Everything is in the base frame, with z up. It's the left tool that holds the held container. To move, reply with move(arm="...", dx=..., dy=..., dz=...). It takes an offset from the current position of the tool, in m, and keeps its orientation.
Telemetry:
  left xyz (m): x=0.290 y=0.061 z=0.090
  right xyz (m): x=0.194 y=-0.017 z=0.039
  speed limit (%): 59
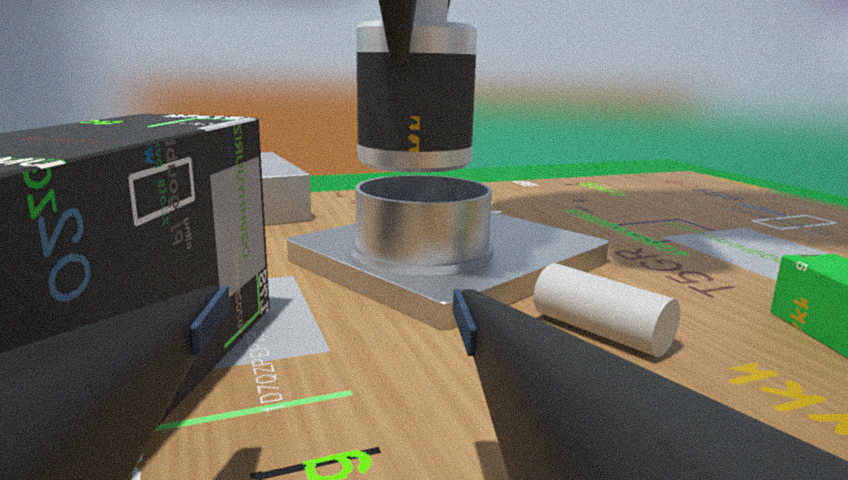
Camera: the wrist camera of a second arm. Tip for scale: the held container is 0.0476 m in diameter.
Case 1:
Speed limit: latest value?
59%
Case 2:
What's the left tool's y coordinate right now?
0.061
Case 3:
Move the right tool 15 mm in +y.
move(arm="right", dx=0.000, dy=0.015, dz=0.000)
